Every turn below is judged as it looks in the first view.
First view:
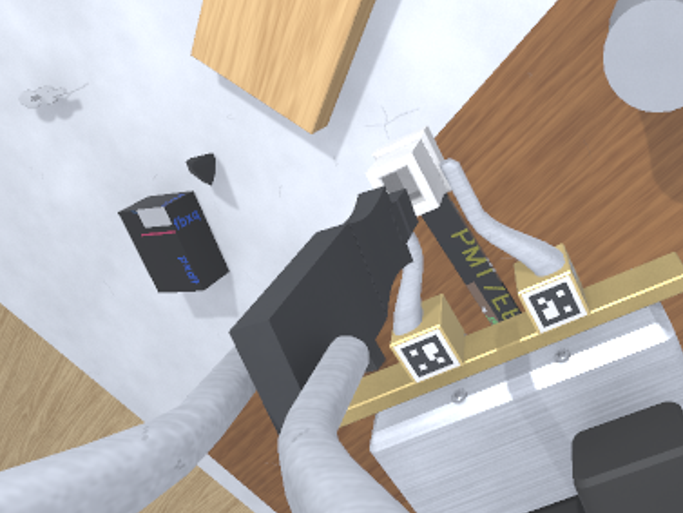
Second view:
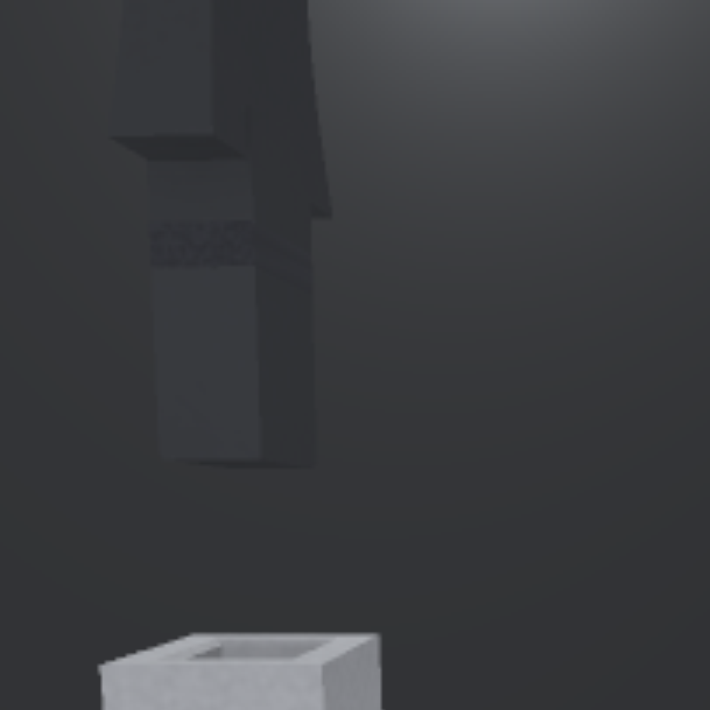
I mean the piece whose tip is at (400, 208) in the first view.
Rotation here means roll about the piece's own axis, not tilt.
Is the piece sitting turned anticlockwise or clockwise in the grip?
Anticlockwise
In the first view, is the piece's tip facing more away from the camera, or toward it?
Away
